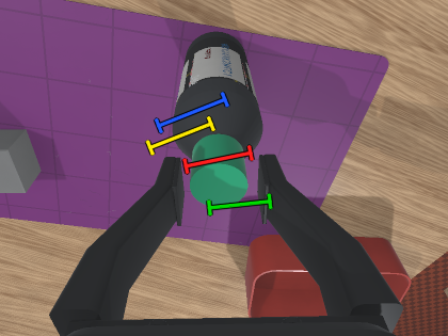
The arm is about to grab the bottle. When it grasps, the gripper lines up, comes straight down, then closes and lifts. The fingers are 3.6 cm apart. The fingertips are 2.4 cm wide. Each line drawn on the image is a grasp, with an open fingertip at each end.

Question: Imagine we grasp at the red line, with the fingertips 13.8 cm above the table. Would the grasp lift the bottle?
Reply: Yes
